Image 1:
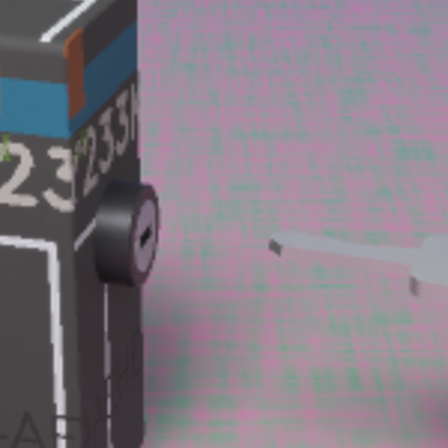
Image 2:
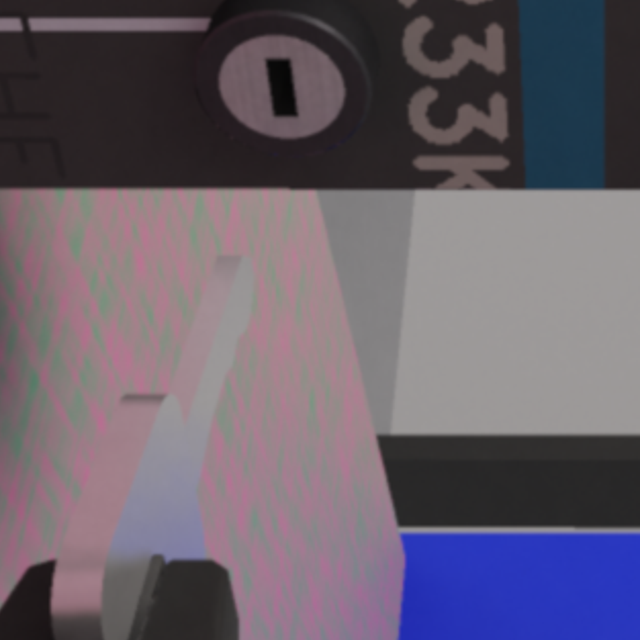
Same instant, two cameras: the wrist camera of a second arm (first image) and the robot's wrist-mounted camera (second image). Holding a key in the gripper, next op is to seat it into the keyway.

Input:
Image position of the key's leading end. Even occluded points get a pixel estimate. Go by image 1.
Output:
(271, 241)

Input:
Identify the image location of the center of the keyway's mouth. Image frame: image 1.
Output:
(145, 235)

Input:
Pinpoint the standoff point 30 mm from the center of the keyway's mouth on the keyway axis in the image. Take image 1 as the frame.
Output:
(304, 255)

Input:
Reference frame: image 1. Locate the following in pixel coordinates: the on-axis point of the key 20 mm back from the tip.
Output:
(375, 256)

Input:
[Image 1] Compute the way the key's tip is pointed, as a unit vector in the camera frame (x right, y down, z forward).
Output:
[-0.97, -0.16, 0.17]

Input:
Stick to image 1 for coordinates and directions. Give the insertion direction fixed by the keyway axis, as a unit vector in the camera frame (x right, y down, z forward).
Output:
[-0.98, -0.13, 0.13]

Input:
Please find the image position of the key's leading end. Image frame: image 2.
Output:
(241, 266)

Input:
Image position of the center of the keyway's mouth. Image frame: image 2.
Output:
(281, 87)

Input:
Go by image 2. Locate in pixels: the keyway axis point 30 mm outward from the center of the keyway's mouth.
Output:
(225, 272)

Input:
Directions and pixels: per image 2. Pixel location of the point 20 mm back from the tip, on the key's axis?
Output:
(193, 408)

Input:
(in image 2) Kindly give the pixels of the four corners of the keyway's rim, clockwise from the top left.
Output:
(264, 57), (290, 57), (298, 117), (273, 117)

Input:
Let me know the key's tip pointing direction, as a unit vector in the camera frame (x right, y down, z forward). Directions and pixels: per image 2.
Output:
[0.01, -0.51, 0.86]

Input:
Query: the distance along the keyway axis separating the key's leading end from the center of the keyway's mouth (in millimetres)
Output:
22.4

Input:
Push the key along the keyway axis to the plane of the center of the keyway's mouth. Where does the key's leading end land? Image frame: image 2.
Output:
(281, 132)

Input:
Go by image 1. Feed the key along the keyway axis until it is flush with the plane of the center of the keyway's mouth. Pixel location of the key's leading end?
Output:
(154, 227)

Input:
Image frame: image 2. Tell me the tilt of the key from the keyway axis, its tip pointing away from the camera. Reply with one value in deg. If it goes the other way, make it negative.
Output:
3

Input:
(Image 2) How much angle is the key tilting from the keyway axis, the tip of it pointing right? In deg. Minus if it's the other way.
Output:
1

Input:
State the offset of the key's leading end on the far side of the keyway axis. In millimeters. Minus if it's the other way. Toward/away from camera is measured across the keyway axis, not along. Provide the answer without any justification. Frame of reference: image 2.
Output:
5.8

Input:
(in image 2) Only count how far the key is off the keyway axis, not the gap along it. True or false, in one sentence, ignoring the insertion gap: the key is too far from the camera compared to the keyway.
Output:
True, it is too far from the camera.

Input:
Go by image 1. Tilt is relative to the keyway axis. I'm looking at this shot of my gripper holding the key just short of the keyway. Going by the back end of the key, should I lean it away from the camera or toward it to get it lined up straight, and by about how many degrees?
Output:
Away from the camera, 3°

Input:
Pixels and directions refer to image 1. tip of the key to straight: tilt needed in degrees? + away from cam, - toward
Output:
-3°

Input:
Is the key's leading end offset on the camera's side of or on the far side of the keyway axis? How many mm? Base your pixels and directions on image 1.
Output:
5.7 mm to the far side

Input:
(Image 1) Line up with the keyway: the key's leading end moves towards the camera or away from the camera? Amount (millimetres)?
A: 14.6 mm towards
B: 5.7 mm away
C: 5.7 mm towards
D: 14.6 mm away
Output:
C

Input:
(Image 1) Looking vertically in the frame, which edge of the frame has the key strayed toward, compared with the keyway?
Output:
The top edge
